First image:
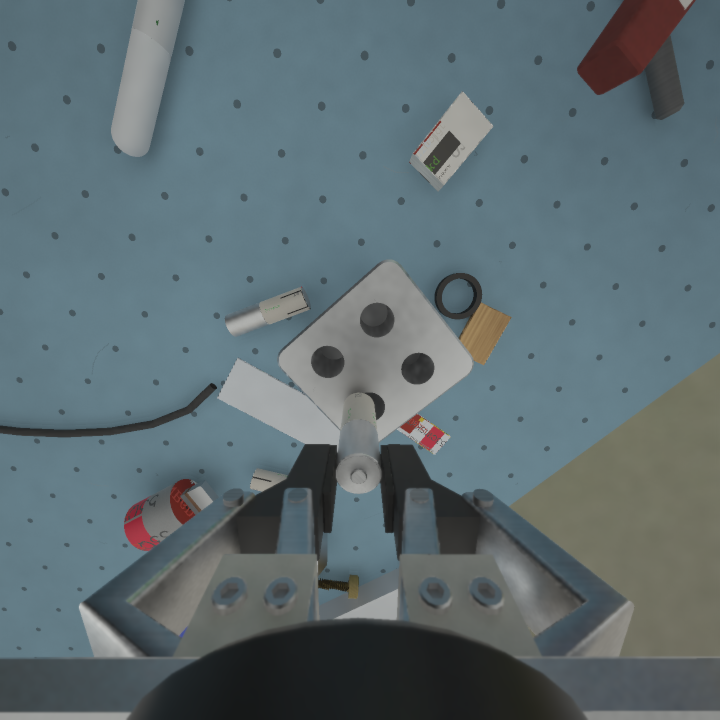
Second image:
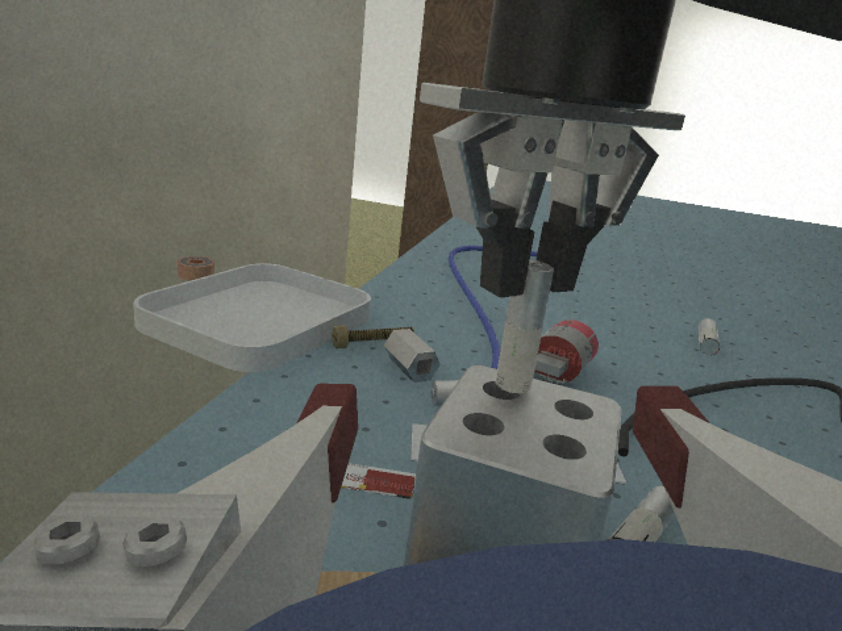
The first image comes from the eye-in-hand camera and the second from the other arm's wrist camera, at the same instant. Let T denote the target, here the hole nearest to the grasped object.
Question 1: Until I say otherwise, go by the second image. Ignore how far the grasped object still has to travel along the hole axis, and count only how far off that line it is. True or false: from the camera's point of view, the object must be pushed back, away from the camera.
False

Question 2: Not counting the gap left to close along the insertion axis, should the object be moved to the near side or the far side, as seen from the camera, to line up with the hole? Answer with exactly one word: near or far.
near

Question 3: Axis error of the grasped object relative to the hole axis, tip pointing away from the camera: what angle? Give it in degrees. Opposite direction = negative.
-1
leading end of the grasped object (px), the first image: (358, 406)
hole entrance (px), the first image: (369, 407)
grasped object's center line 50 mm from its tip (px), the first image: (358, 474)
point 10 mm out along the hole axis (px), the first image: (369, 416)
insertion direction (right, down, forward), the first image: [0.00, -0.26, 0.96]
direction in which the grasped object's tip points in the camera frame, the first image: [0.00, -0.28, 0.96]
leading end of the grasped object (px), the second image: (513, 385)
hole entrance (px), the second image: (501, 390)
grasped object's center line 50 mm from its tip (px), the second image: (534, 265)
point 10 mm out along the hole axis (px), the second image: (505, 367)
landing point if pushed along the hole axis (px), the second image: (512, 389)
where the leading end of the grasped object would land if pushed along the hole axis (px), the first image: (358, 405)
